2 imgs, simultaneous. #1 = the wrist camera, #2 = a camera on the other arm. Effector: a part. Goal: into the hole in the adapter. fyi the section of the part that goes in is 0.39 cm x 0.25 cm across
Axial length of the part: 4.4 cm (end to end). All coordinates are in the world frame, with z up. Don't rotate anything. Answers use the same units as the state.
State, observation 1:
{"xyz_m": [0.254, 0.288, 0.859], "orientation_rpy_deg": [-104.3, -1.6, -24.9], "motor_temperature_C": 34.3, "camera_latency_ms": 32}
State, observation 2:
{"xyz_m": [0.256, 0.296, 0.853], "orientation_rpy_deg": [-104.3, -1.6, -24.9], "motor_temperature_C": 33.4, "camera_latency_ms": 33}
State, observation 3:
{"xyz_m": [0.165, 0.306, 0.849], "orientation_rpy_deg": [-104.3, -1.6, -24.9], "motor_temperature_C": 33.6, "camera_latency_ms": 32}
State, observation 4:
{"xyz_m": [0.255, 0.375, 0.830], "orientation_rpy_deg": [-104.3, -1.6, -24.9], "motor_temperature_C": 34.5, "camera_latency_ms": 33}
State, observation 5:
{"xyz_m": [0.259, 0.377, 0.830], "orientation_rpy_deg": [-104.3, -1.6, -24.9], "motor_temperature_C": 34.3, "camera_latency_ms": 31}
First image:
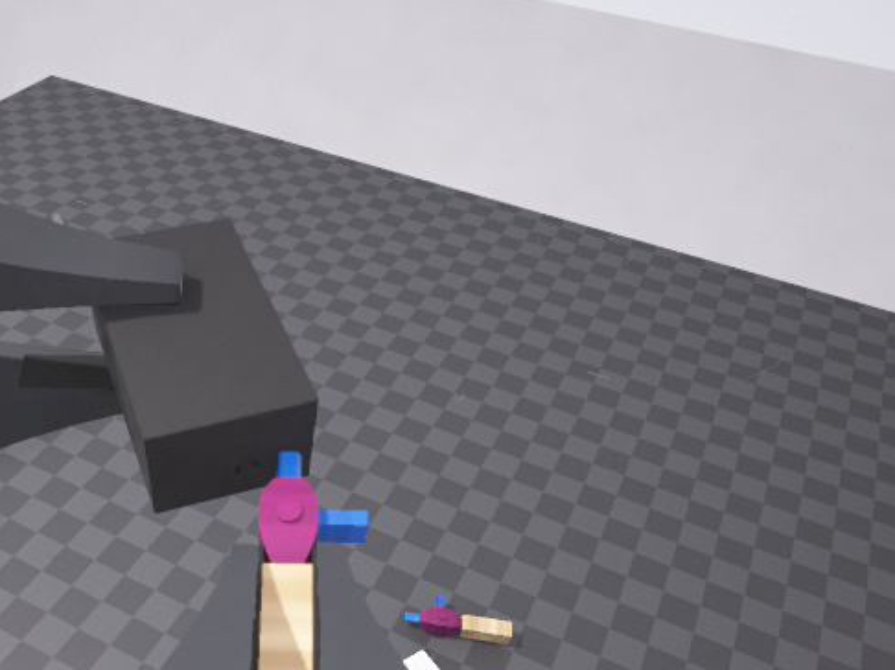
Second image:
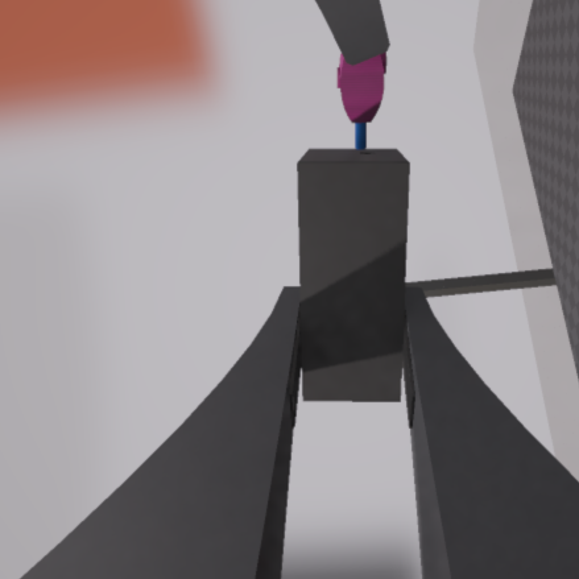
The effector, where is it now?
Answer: [0.259, 0.377, 0.830]
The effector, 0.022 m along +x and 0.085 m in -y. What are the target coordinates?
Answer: [0.281, 0.292, 0.830]
